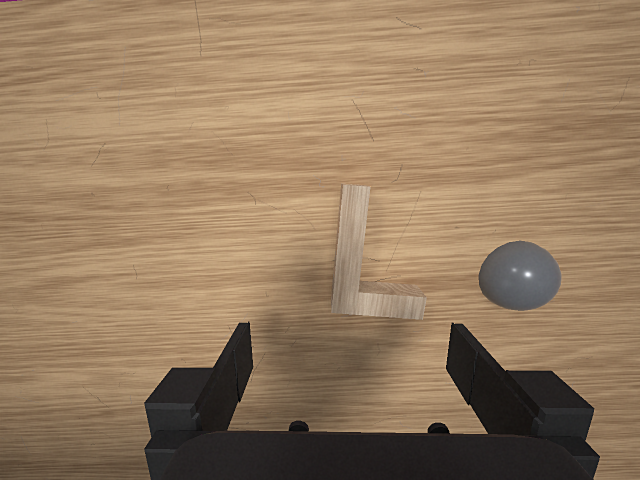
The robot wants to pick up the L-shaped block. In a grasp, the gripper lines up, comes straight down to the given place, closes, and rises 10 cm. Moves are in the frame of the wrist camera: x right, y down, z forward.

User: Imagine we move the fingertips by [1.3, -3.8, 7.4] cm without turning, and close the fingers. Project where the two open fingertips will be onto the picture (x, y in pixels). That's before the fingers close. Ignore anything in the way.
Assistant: [294, 252] and [416, 252]

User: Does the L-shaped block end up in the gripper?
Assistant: Yes.

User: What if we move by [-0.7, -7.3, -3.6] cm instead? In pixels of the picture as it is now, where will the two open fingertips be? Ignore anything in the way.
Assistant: [200, 159] and [480, 156]

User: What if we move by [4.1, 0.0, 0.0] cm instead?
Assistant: [342, 344] and [540, 346]
